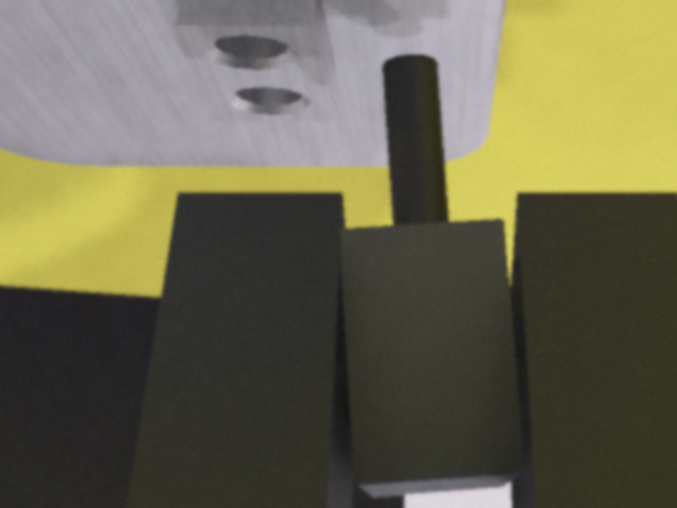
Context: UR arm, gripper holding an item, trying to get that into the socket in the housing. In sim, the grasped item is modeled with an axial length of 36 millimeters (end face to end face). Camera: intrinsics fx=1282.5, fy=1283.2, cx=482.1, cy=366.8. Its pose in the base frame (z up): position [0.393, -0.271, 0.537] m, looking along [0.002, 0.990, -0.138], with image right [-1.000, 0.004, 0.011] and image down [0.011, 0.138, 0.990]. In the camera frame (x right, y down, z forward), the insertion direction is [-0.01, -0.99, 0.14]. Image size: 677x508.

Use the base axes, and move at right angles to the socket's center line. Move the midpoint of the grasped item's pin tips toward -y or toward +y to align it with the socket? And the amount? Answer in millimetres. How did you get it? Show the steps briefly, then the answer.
Move to the right ≈ -13.4 mm, along [-0.99, 0.12, 0.00]
Move away from the viewer ≈ 2.1 mm, along [0.12, 0.99, 0.00]
y: -13.4 × 0.12 + 2.1 × 0.99 = 0.5 mm
Final answer: 0.5 mm +y
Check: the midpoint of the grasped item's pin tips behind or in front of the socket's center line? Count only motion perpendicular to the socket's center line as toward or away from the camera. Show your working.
Tip at (410, 89), socket at (260, 78)
Gap along the axis ≈ 1.3 mm
Pushed straight in, it lands at (410, 75)
Its miss has a component of 8.3 px toward the viewer
Scale that way ≈ 4.01 px/mm
Offset = 8.3 / 4.01 = 2.1 mm
Final answer: In front
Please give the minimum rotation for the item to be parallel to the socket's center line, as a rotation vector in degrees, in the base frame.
[0, 4, 0]
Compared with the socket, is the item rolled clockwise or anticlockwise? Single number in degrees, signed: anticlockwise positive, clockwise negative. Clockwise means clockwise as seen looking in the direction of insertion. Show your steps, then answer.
Across its tip, its midline runs from (386, 90) to (435, 87)
Matched to the socket, that would run from (386, 90) to (435, 87)
So it's rolled about 0°
Final answer: 0
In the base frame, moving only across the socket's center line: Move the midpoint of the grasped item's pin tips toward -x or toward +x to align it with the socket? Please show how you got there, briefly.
Move to the right ≈ -13.4 mm, along [-0.99, 0.12, 0.00]
Move away from the viewer ≈ 2.1 mm, along [0.12, 0.99, 0.00]
x: -13.4 × -0.99 + 2.1 × 0.12 = 13.5 mm
Final answer: +x
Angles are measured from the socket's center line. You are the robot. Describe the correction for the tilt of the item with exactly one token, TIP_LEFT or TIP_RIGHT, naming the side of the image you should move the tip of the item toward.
TIP_RIGHT
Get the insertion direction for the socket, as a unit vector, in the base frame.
[0.00, 0.00, -1.00]
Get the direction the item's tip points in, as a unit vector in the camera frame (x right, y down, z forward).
[-0.08, -0.99, 0.13]
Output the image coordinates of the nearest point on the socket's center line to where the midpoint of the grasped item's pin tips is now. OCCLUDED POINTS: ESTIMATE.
(260, 92)
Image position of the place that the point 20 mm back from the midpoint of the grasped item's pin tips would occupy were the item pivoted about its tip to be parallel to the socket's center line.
(411, 308)
